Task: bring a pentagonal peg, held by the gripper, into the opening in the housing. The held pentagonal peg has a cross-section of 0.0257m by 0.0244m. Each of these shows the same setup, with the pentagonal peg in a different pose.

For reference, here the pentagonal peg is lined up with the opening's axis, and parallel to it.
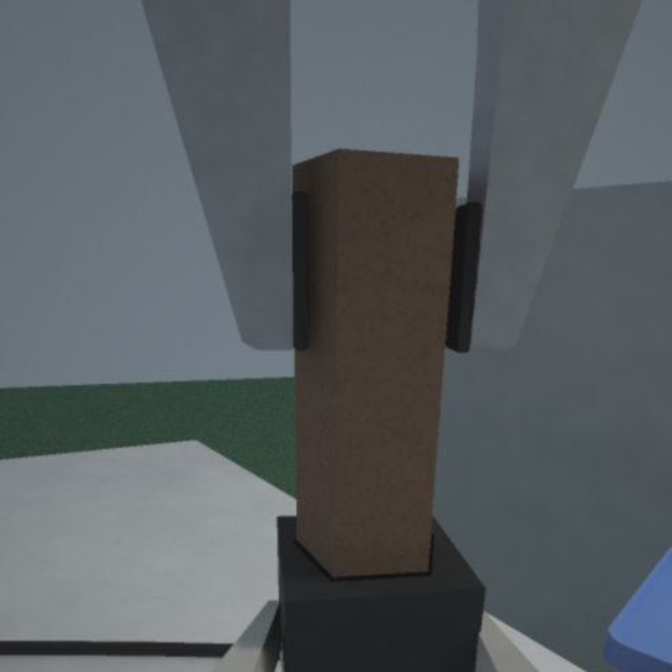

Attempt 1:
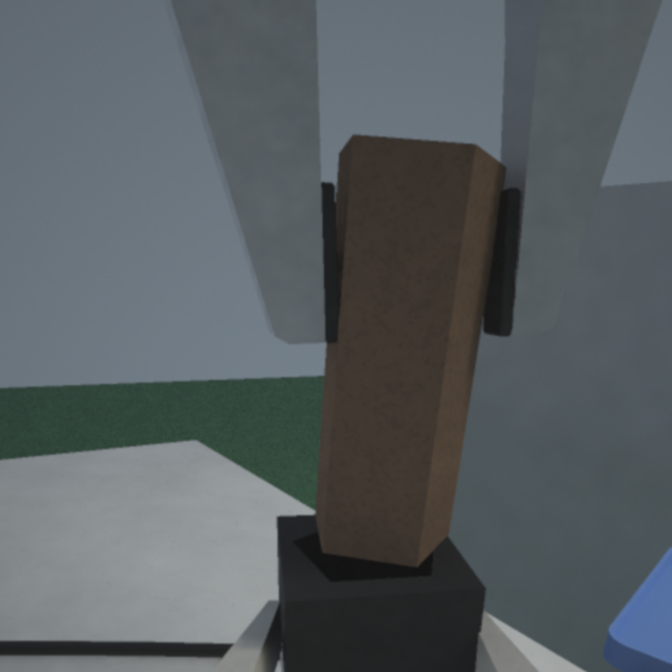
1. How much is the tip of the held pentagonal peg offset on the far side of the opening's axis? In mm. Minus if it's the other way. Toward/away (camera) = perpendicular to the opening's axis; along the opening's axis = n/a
1.5

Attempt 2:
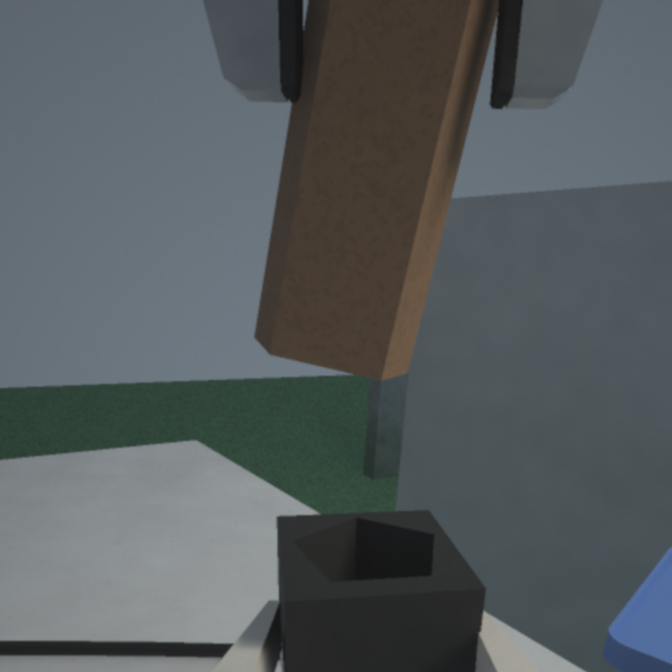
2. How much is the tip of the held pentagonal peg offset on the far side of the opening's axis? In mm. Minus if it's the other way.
-2.4

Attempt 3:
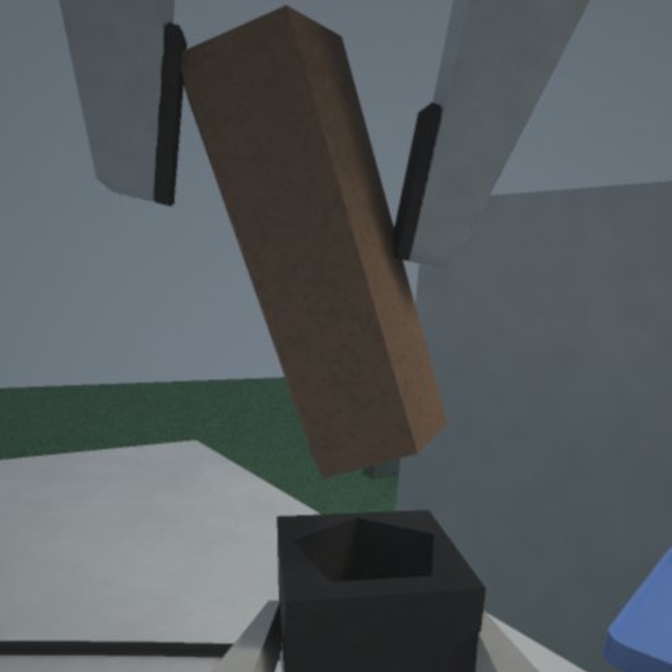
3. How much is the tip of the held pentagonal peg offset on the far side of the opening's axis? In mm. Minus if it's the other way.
3.1

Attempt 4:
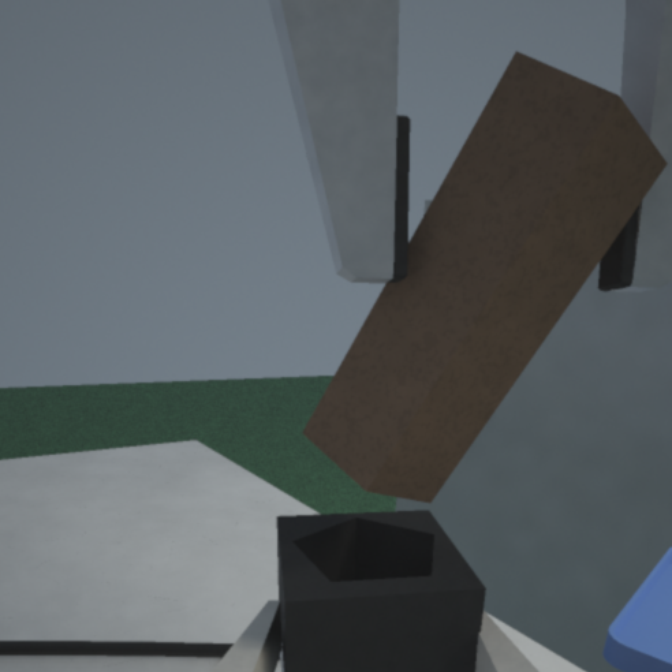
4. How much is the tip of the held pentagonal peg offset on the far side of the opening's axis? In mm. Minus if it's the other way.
4.1

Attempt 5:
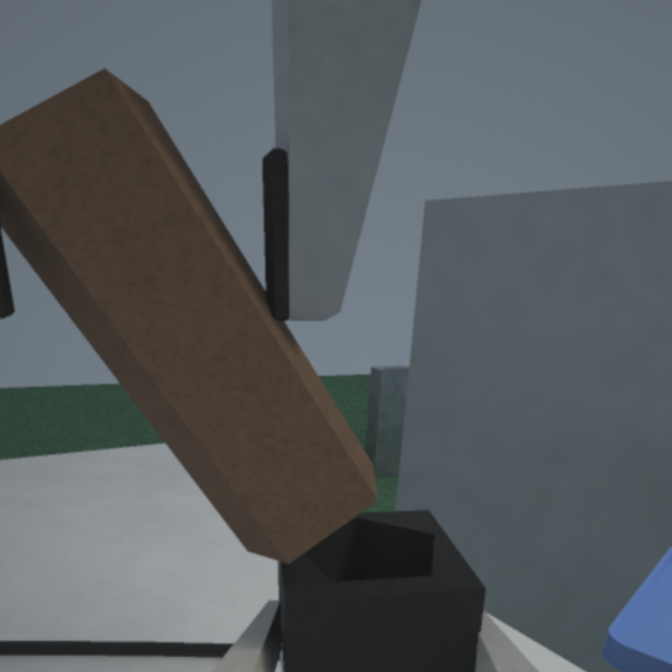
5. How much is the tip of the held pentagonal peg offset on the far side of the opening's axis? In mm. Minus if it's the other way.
-8.0
